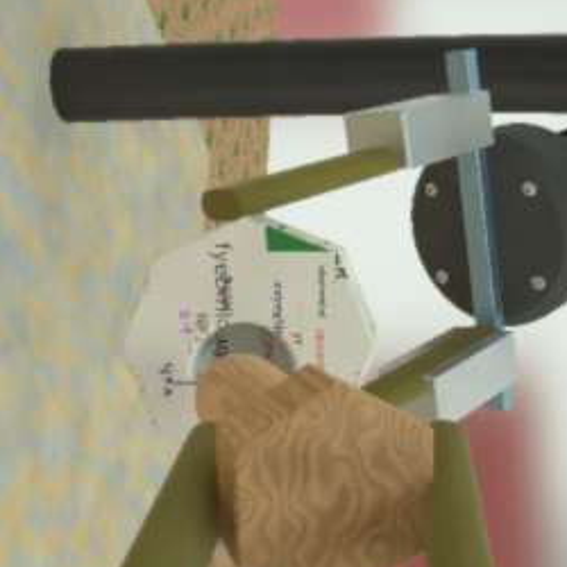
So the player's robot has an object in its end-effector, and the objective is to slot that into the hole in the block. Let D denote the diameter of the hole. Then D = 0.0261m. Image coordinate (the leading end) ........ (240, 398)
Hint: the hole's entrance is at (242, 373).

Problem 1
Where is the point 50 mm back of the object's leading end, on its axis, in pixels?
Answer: (291, 450)
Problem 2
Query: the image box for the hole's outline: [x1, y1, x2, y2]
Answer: [192, 323, 293, 423]
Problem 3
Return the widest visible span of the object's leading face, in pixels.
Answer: 92 px
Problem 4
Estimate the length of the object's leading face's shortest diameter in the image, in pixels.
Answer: 87 px
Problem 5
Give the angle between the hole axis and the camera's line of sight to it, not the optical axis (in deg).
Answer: 14°
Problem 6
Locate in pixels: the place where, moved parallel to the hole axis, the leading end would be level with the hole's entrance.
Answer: (258, 372)
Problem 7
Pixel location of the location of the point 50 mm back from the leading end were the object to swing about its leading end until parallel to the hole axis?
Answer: (196, 460)
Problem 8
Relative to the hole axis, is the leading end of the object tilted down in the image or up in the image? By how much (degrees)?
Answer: Down, 1°
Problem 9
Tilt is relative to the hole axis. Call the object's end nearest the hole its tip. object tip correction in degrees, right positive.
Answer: 19
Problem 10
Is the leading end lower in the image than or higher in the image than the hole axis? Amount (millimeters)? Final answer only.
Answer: Higher, 0.1 mm
